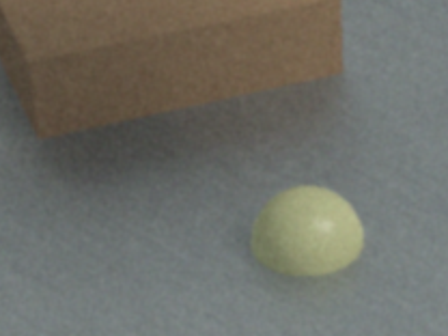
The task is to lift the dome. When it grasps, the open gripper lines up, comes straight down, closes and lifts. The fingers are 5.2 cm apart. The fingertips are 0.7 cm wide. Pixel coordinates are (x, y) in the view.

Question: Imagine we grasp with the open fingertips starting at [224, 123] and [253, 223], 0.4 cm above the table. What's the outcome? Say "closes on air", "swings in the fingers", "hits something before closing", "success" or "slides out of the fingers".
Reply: hits something before closing
